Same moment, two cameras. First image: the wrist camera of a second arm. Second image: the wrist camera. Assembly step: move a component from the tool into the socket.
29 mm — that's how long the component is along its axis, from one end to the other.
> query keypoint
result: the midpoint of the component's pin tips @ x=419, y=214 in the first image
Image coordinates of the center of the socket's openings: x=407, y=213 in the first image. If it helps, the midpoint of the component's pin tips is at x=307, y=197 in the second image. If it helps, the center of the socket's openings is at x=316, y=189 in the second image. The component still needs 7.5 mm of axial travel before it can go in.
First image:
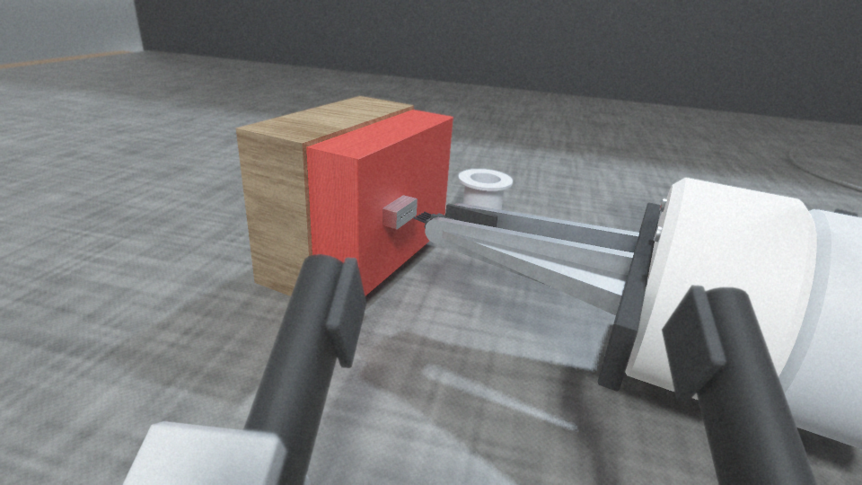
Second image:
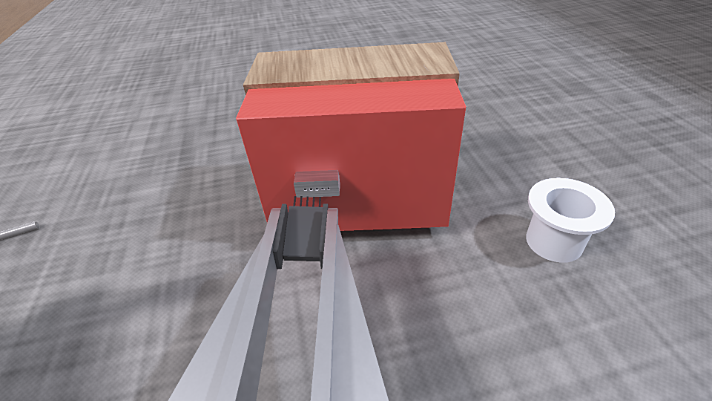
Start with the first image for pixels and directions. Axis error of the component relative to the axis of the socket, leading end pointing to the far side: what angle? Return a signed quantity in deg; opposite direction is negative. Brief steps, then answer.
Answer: Leading end at x=419, y=214
10 mm back along its center line: x=439, y=223
If it were straight, that would be at x=439, y=220
The difference has a component of 0.5 px to the far side
At about 0.85 px/mm, that's 0.5 / 0.85 = 0.6 mm
Its back end leans asin(0.6 / 10) = 3° that way, so its leading end points to the near side
Final answer: -3
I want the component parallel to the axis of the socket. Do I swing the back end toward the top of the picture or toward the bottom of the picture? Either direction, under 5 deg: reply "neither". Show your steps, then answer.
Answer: Leading end at x=419, y=214
10 mm back along its center line: x=439, y=223
If it were straight, that would be at x=439, y=220
The difference has a component of 2.7 px toward the bottom of the picture
At about 2.31 px/mm, that's 2.7 / 2.31 = 1.2 mm
Its back end leans asin(1.2 / 10) = 7° that way, so its leading end points toward the top of the picture
Final answer: Up
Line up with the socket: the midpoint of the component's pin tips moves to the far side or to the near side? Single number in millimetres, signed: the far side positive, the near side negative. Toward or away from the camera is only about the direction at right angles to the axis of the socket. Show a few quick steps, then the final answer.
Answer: The first image: leading end at x=419, y=214, socket at x=407, y=213
The second image: leading end at x=307, y=197, socket at x=316, y=189
Let g be the gap along the axis, d the offset away from the first image's camera, and s the offset downward in the first image
s ≈ -0.8 mm
In the first image it looks 5.2 mm out along the axis: 0.9 g + 0.43 d = 5.2
In the second image it looks -3.3 mm across the axis (right is positive): 0.97 d - 0.26 s = -3.3
Solving: g = 7.5 mm, d = -3.6 mm
Final answer: +3.6
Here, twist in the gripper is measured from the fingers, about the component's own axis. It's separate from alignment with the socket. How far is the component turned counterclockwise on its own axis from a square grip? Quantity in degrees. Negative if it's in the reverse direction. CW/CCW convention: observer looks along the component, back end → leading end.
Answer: -4
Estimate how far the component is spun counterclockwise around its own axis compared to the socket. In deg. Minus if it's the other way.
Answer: -7
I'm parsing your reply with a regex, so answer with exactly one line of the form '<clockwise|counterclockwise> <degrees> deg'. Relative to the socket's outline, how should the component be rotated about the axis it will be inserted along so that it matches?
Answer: counterclockwise 7 deg
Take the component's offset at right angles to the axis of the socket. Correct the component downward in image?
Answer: Yes
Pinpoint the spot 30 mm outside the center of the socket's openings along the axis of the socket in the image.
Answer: x=468, y=230
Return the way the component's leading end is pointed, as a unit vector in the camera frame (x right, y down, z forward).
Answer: [-0.88, -0.37, 0.30]
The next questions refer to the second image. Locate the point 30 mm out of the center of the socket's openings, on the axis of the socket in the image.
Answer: x=310, y=241
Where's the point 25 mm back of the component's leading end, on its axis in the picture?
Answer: x=303, y=248
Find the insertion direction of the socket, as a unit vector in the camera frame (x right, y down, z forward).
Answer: [0.00, -0.67, 0.74]
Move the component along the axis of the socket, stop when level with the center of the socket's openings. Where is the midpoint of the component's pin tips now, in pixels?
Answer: x=309, y=185
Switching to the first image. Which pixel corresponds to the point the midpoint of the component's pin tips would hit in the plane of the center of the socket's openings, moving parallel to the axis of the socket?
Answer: x=404, y=210
